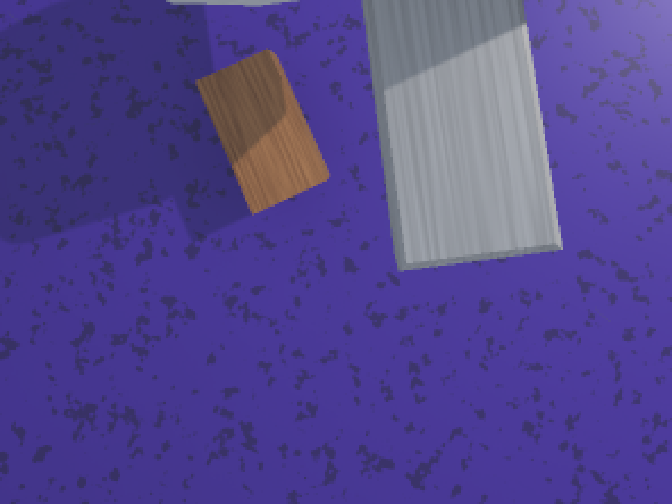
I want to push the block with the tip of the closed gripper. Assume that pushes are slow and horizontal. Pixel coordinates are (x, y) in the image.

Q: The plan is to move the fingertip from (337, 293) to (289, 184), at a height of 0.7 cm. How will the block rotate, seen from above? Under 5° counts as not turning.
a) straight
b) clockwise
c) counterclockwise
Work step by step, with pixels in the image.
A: In the image, it goes mostly up.
The center of mass is at (265, 130).
The push's line passes through the center of mass.
Pushing up, through the center of mass, slides it with almost no turn.
Answer: a
